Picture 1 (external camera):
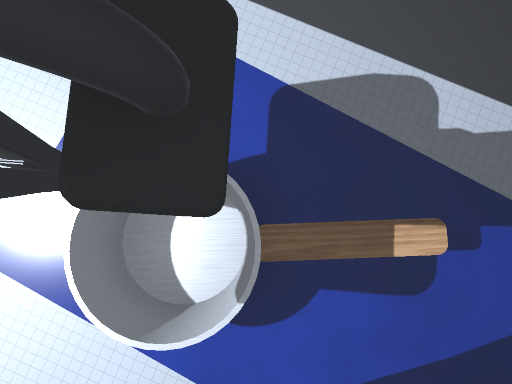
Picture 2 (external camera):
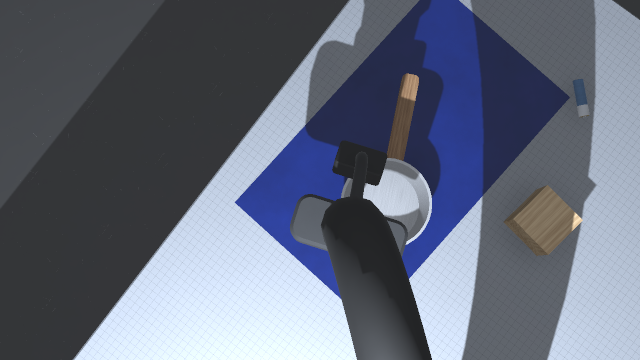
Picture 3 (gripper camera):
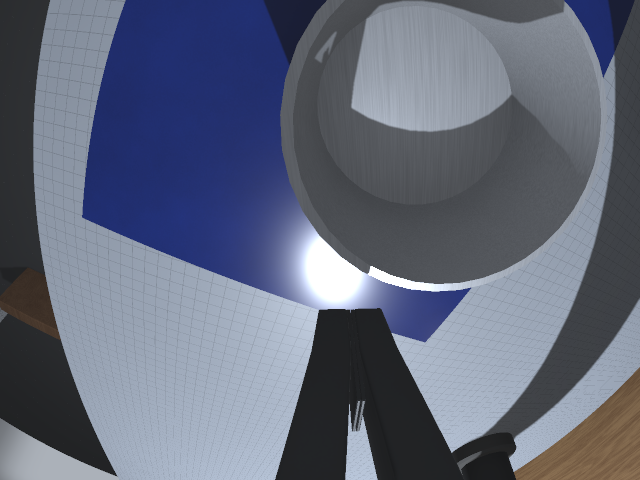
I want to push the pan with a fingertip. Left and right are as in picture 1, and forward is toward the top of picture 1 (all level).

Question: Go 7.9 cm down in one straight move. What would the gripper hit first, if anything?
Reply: The pan
